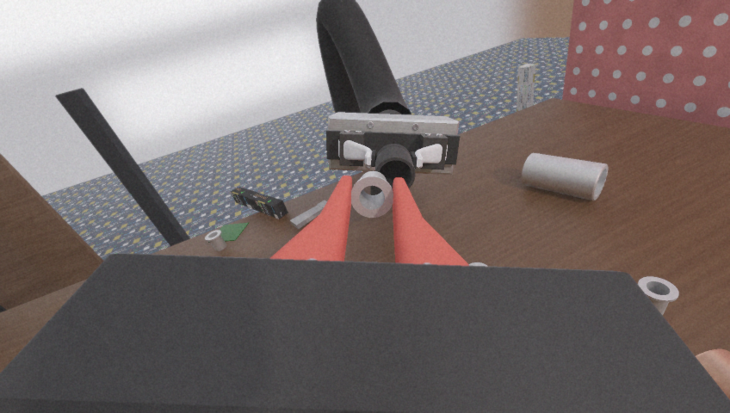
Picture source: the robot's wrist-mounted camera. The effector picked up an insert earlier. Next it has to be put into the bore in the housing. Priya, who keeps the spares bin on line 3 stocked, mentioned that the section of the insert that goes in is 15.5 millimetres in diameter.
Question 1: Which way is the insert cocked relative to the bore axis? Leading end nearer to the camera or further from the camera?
further
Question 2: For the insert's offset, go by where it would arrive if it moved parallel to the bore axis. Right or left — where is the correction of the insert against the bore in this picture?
Right
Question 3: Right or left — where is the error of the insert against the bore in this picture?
Left
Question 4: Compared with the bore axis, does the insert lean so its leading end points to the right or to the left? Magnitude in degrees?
right, 0.1 degrees
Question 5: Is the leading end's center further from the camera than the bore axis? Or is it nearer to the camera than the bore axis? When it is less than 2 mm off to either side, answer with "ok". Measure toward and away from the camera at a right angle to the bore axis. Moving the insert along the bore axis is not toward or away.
further
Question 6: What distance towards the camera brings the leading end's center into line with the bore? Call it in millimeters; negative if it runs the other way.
2.6
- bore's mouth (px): (395, 176)
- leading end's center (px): (373, 184)
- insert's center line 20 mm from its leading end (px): (372, 196)
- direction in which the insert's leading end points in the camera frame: [0.03, -0.36, 0.93]
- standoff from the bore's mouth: 4.4 mm
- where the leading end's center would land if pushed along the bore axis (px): (373, 181)
